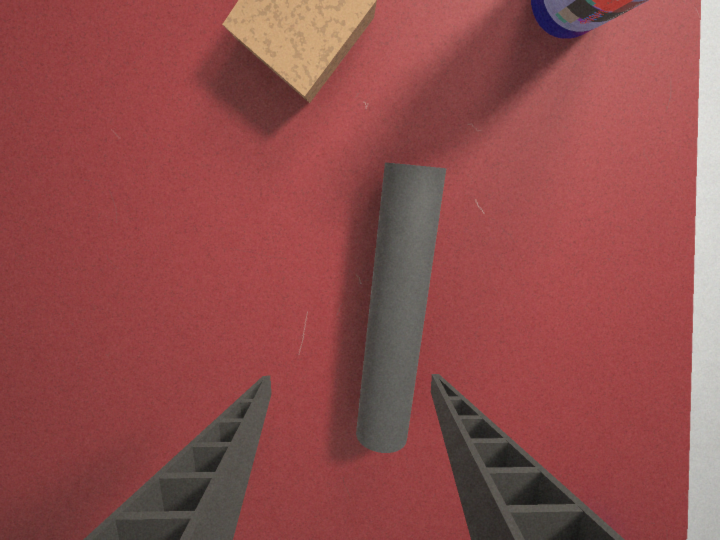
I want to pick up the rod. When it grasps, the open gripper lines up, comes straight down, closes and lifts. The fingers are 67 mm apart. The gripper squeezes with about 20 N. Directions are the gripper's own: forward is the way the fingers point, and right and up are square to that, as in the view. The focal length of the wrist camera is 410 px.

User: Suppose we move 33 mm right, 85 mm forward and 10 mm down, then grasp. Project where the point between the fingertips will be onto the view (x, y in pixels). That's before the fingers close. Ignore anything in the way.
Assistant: (403, 325)

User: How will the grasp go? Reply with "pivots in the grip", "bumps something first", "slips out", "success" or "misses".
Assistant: slips out
